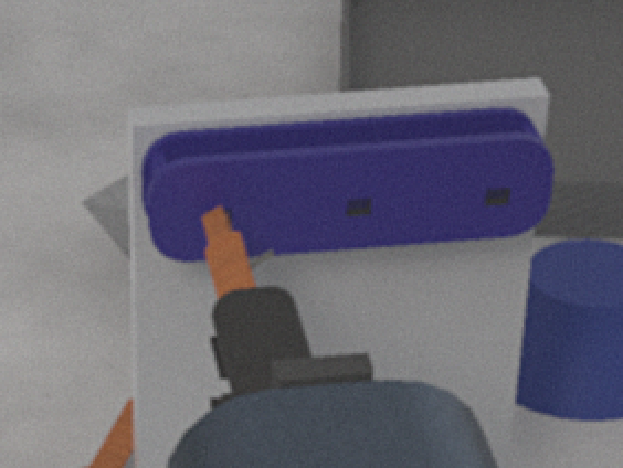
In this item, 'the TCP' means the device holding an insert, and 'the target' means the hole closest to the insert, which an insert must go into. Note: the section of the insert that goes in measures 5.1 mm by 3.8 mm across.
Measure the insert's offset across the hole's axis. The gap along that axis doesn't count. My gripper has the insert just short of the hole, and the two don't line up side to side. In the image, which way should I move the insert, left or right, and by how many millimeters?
Right, 0.9 mm
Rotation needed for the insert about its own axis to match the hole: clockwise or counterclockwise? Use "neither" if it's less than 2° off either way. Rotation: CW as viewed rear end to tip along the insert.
Clockwise
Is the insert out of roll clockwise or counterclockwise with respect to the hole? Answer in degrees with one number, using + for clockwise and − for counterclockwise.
-29.8
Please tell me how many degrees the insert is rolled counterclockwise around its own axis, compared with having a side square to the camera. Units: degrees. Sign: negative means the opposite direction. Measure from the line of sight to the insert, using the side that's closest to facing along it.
+15.3
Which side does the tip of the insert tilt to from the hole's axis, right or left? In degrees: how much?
0.1° left
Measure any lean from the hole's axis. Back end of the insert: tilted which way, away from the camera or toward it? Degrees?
Toward the camera, 2.5°
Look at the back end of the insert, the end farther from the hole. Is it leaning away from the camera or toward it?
Toward it
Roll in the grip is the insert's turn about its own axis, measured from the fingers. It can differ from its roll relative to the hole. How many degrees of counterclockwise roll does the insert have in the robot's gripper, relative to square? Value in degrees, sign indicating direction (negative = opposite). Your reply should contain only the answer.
+29.8
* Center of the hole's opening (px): [219, 218]
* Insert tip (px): [215, 216]
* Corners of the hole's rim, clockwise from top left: [206, 210], [231, 208], [231, 225], [206, 227]
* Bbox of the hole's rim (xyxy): [206, 208, 231, 227]
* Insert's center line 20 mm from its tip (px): [226, 258]
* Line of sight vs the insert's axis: 28.4°
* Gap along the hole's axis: 1.5 mm
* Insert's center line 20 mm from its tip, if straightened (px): [227, 261]
